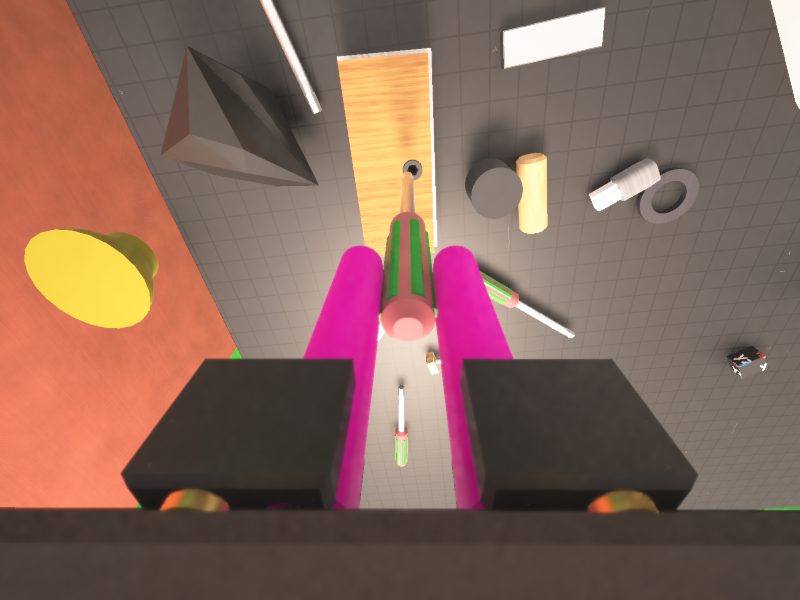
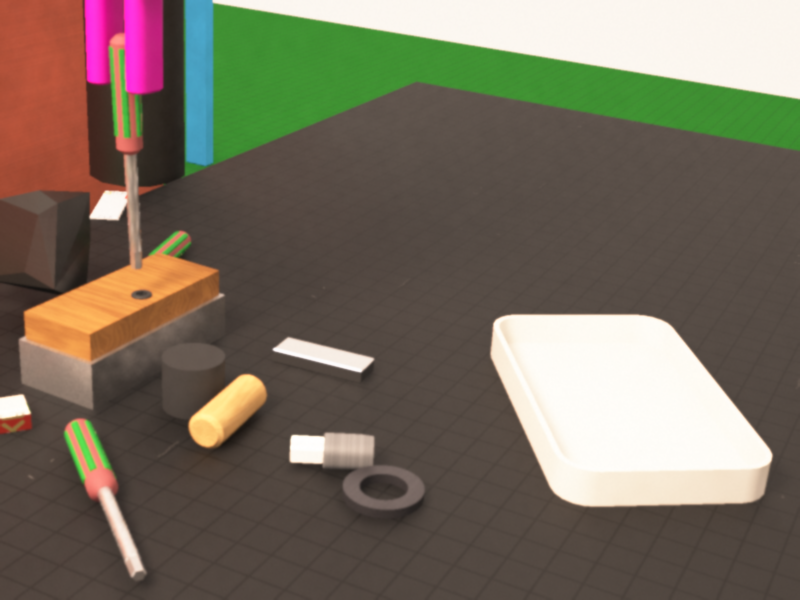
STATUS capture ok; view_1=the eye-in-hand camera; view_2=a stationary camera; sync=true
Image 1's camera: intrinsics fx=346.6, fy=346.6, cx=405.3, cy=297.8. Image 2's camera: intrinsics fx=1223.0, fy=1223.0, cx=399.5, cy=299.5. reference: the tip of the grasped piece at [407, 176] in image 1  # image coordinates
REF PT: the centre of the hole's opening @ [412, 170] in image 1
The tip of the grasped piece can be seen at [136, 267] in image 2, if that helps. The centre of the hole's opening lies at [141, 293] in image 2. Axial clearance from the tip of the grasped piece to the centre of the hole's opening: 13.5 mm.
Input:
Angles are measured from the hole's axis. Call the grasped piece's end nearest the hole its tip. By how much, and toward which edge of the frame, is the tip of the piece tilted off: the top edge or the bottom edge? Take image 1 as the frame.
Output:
2.5° toward the top edge
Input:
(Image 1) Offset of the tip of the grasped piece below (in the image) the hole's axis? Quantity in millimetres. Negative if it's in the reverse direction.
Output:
0.2
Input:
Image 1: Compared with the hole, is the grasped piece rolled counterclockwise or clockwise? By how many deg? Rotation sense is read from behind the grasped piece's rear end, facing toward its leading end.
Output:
4.1° clockwise
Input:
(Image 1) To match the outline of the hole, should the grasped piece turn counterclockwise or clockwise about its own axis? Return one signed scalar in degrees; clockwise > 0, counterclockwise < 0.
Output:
-4.1
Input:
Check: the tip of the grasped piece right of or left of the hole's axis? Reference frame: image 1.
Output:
Left
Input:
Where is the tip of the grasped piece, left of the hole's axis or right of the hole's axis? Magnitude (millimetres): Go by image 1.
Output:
2.8 mm left
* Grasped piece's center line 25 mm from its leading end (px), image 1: [407, 192]
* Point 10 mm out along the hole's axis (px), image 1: [412, 174]
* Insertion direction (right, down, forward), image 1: [0.00, -0.54, 0.84]
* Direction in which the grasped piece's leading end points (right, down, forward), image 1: [0.00, -0.57, 0.82]
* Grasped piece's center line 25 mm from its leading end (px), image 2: [134, 222]
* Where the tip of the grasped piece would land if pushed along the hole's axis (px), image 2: [137, 292]
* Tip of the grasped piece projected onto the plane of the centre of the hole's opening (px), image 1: [407, 170]
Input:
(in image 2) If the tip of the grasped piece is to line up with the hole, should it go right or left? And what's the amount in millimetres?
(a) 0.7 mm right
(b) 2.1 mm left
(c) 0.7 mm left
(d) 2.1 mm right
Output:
d
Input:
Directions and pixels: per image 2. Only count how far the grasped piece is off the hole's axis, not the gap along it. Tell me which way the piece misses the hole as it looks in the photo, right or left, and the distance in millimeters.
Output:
Left, 2.1 millimeters
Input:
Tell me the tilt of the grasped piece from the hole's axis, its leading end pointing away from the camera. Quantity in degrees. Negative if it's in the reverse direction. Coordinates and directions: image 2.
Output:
1.8
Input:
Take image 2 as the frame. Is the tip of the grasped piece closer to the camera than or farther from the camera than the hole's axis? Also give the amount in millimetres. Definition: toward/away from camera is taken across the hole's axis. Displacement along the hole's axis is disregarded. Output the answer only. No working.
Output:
1.9 mm farther
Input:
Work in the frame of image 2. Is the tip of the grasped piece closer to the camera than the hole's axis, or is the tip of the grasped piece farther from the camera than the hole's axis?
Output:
Farther
